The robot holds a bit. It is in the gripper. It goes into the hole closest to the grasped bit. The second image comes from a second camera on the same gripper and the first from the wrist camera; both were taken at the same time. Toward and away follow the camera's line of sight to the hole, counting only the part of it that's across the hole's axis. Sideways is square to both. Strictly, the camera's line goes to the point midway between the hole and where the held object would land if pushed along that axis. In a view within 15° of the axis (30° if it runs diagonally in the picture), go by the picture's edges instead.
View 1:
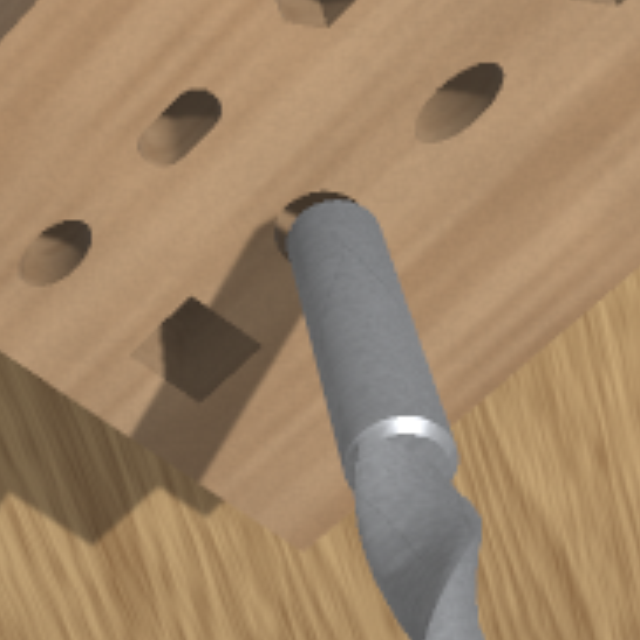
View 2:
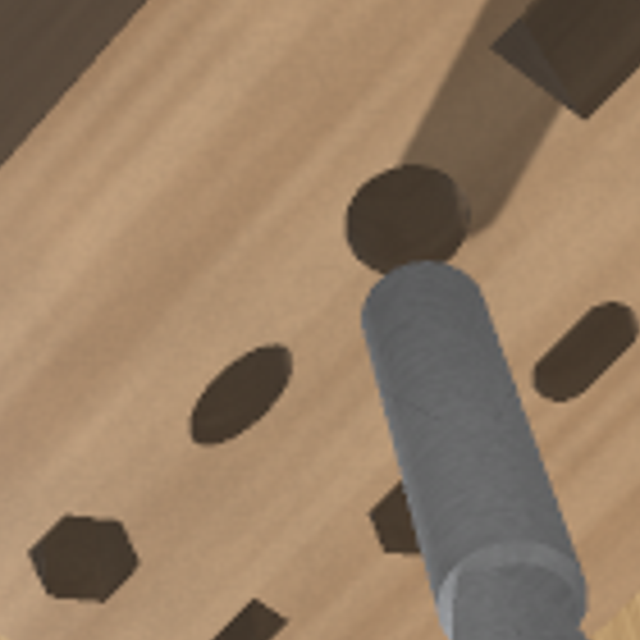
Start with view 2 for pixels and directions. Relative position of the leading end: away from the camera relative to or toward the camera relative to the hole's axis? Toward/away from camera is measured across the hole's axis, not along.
Away

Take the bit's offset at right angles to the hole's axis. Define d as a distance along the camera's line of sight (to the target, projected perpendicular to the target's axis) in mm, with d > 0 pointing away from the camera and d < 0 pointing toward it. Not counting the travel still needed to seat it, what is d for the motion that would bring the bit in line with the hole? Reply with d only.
-4.2

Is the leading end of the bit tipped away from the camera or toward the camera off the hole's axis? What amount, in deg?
Toward, 1 degree

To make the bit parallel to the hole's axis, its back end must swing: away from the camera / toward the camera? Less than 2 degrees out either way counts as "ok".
ok

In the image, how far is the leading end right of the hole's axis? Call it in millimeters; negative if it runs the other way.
-1.8

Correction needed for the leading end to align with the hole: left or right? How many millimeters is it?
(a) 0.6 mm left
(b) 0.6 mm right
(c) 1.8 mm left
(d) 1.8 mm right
d

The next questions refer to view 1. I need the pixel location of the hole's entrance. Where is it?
x=322, y=231

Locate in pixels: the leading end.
x=332, y=235

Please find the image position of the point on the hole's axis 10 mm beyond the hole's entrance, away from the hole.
x=332, y=279

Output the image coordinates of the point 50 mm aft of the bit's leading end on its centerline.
x=421, y=533

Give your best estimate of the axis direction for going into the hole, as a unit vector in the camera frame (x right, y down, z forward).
[0.03, -0.43, 0.90]

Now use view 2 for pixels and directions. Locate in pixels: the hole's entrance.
x=407, y=221

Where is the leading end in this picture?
x=421, y=308

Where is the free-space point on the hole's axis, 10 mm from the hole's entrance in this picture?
x=429, y=276

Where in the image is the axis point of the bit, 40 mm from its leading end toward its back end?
x=512, y=600

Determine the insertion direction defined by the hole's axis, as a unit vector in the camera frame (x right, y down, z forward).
[-0.03, -0.39, 0.92]

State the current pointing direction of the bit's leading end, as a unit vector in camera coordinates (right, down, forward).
[0.00, -0.41, 0.91]

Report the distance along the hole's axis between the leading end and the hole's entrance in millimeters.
7.7 mm

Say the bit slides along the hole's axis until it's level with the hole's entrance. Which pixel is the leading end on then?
x=404, y=265

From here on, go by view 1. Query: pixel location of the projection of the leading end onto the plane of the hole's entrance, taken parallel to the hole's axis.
x=324, y=199

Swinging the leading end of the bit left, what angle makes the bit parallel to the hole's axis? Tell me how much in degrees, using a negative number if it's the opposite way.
-2
